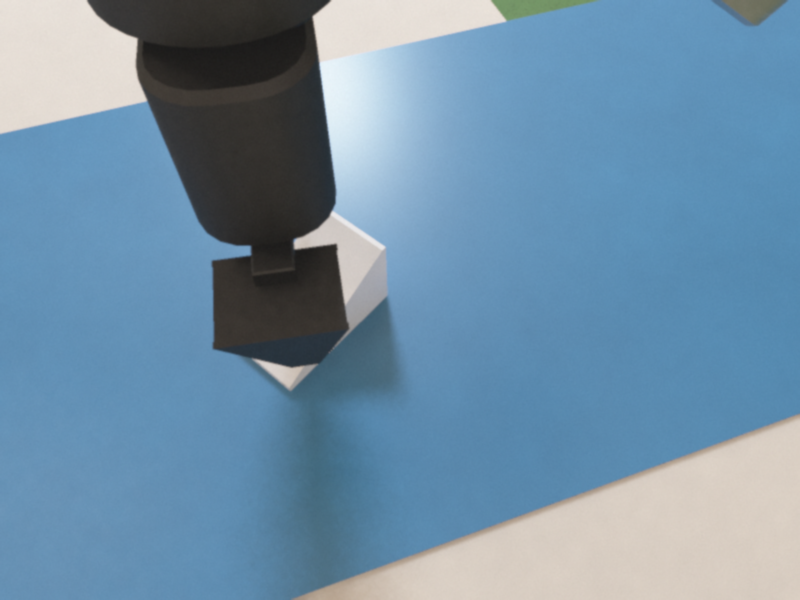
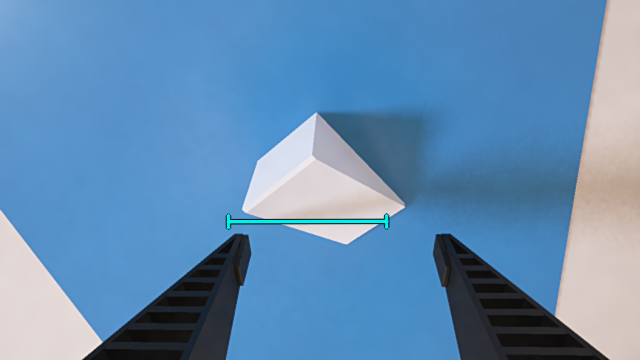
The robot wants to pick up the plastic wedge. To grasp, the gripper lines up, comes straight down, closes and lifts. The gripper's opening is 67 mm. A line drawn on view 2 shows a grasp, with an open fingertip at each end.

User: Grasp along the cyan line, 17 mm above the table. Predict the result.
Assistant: It slips out of the fingers as they lift.
